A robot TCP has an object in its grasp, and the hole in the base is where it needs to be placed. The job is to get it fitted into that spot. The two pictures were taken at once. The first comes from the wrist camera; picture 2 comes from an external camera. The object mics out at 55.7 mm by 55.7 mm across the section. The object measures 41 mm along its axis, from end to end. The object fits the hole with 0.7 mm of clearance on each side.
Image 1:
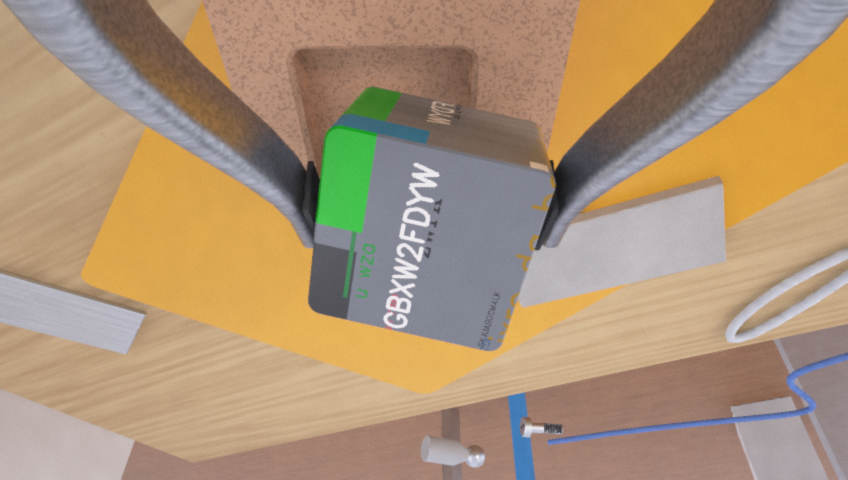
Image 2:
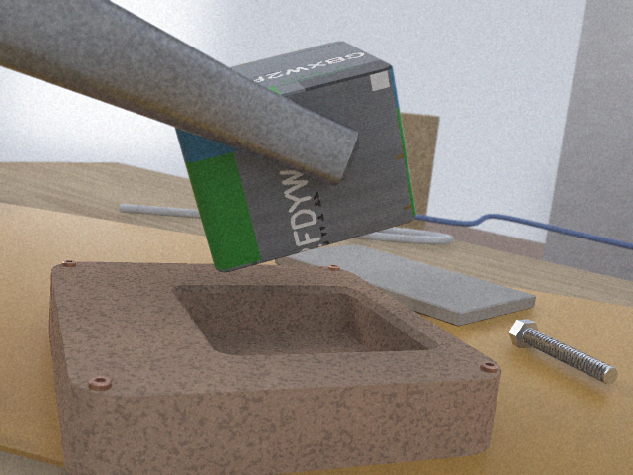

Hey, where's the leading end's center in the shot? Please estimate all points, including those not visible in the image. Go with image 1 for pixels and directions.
(435, 187)
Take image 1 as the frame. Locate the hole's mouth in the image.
(387, 126)
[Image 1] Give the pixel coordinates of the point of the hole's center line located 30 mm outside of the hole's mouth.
(382, 186)
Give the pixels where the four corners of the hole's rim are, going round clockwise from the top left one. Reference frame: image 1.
(289, 52), (474, 51), (465, 185), (318, 185)
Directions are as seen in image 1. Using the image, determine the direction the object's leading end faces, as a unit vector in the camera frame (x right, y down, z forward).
[0.11, -0.47, 0.87]
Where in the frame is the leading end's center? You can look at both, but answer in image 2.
(300, 213)
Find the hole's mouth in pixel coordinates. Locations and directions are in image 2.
(296, 314)
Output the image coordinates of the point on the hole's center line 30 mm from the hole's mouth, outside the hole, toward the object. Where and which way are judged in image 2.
(308, 208)
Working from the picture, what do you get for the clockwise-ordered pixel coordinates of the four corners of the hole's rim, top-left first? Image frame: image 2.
(175, 286), (348, 287), (437, 347), (222, 353)
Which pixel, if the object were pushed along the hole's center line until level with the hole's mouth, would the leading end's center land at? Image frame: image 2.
(292, 297)
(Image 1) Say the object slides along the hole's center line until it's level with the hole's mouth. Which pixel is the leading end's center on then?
(434, 136)
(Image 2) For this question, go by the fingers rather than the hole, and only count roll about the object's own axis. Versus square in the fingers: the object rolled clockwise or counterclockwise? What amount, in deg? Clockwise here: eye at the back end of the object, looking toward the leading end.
clockwise, 11 degrees
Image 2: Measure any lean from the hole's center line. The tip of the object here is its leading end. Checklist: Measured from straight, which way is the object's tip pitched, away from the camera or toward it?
The tip is pitched 14° away from the camera.
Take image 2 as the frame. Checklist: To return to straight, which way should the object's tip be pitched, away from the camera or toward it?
The tip should be pitched 14° toward the camera.
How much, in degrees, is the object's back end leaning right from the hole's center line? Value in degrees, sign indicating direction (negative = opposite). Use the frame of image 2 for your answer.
-17
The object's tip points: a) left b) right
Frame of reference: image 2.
b
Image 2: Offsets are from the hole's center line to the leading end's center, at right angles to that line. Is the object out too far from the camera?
Yes
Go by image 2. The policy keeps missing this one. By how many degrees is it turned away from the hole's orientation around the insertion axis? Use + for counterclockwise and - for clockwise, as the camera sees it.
-10°
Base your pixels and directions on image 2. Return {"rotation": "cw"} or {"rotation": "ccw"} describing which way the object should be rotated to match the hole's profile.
{"rotation": "ccw"}
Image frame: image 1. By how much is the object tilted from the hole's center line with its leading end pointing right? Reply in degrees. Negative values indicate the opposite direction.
7
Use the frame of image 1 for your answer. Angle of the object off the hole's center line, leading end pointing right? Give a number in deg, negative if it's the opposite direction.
7
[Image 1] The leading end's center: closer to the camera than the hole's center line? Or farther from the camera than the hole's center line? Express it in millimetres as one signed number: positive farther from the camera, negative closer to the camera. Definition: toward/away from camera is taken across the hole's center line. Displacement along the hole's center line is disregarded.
4
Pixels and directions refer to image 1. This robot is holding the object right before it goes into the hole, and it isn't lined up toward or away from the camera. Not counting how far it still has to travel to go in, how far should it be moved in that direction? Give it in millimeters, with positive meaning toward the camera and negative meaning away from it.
+4 mm
